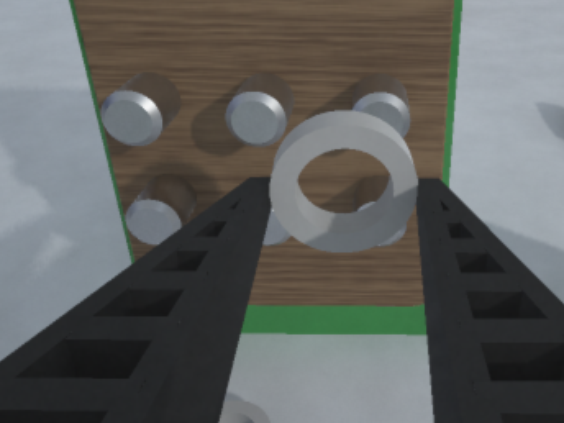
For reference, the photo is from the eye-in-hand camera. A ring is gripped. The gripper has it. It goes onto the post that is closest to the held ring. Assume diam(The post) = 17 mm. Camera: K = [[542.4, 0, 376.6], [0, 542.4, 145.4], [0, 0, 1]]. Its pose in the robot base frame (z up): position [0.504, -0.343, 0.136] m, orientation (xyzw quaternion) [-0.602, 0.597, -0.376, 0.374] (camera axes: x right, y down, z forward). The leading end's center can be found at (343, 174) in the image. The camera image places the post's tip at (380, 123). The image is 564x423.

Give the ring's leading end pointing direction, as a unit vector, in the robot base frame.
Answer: [1.00, 0.09, 0.01]

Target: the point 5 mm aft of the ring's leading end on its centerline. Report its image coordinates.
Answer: (344, 187)

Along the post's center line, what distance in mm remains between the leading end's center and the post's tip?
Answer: 43.8 mm

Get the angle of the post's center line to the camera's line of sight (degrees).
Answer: 24°

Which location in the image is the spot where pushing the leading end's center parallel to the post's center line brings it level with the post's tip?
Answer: (353, 95)

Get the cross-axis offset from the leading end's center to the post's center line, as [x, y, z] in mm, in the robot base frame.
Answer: [0.0, -7.4, -8.1]

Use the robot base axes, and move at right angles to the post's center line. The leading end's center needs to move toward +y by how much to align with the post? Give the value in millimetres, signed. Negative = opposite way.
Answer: -7.4

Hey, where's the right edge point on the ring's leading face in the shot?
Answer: (412, 175)

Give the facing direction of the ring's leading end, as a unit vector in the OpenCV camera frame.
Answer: [-0.08, -0.44, 0.89]

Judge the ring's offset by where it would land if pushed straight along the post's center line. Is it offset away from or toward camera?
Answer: Toward

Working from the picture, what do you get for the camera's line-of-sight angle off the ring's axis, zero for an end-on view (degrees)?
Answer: 29°
